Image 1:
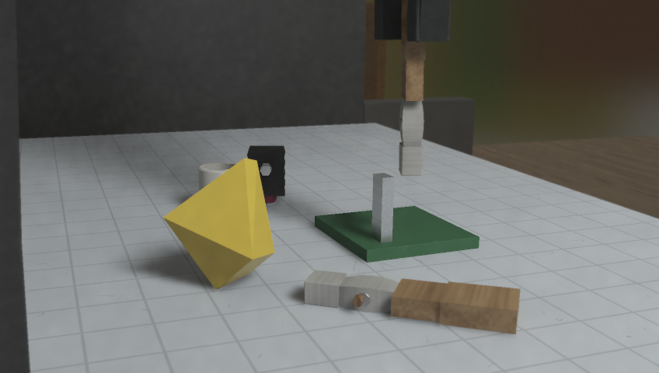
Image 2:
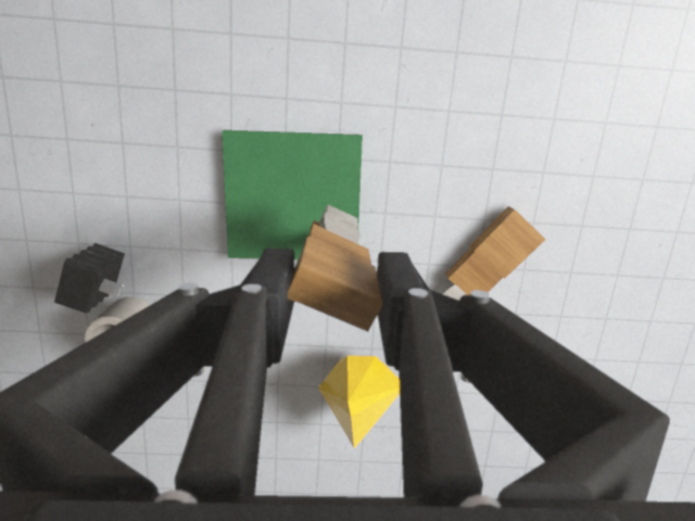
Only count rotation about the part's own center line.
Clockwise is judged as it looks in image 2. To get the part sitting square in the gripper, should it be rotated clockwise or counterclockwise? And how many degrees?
23 degrees counterclockwise
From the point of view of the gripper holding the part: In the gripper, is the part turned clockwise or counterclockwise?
clockwise
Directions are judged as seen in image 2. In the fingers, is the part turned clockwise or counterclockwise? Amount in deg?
23 degrees clockwise
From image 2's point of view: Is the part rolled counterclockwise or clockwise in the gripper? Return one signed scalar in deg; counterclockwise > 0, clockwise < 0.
-23
